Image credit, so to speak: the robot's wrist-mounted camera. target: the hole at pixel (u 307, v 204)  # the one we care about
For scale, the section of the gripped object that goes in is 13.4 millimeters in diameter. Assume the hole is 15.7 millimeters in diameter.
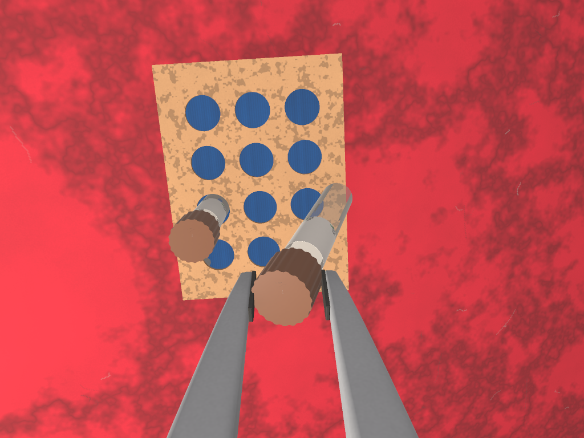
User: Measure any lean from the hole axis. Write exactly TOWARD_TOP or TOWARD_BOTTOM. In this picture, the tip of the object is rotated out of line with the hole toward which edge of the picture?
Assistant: TOWARD_TOP

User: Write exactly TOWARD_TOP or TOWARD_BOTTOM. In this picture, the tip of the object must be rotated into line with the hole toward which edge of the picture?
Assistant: TOWARD_BOTTOM

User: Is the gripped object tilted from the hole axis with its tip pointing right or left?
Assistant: right

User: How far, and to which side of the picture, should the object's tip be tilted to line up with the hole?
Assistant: 16° to the left

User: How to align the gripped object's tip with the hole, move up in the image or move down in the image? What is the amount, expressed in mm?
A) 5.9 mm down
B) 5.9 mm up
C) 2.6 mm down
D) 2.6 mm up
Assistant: A

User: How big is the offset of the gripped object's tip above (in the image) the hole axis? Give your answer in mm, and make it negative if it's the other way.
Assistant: 5.9

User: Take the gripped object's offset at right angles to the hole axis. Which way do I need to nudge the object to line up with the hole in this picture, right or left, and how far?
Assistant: Left, 12.8 mm

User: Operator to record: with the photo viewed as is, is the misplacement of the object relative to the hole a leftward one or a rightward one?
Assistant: Rightward
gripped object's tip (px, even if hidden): [337, 196]
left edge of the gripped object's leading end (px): [324, 195]
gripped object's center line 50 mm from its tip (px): [312, 241]
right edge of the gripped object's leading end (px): [351, 198]
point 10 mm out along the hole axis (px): [308, 209]
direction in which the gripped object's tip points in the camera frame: [0.26, -0.35, 0.90]

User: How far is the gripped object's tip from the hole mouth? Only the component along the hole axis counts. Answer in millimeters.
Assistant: Hard to tell when looking along the axis: probably 0 to 20 mm. A look from the side would settle it.
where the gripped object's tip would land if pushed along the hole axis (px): [334, 192]
